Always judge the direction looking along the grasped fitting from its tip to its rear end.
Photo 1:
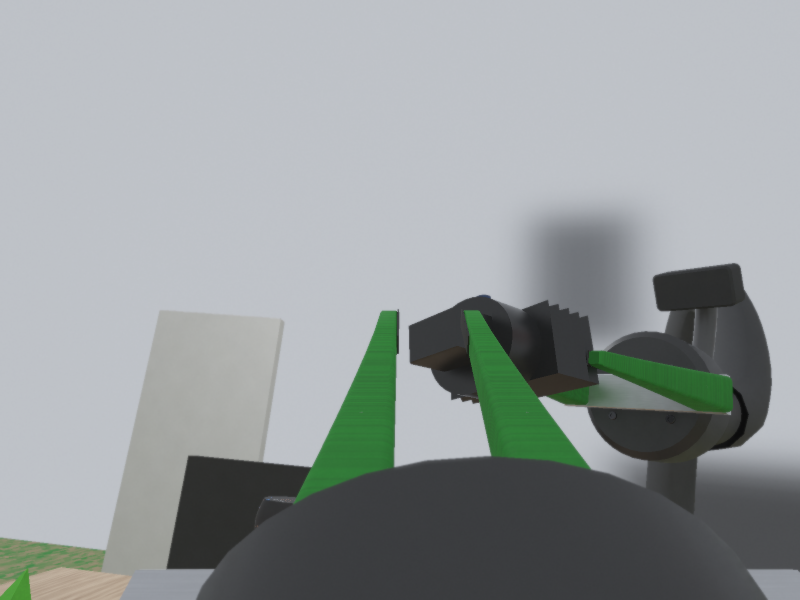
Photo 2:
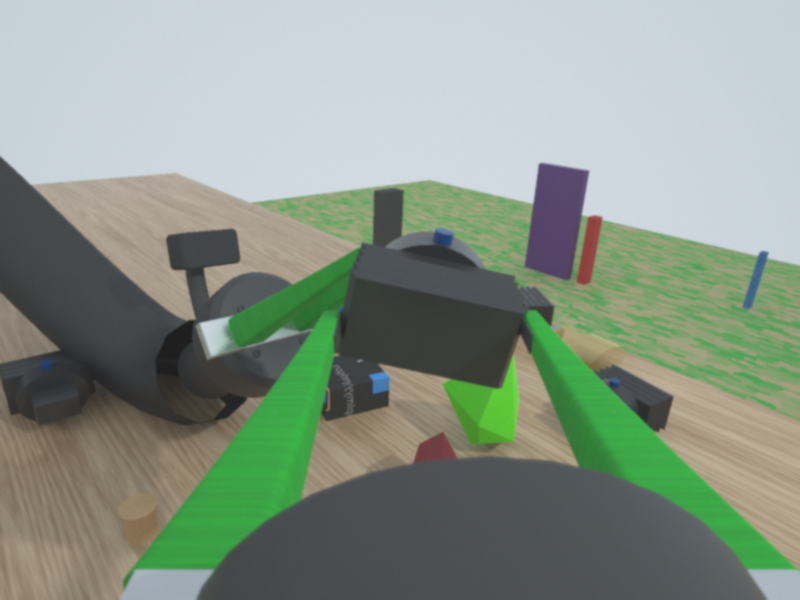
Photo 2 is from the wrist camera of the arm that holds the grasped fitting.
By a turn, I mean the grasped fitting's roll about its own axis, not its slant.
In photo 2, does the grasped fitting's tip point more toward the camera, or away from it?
Away
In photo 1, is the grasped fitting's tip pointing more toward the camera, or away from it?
Toward
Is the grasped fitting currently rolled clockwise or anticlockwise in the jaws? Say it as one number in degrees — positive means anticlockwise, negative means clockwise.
12
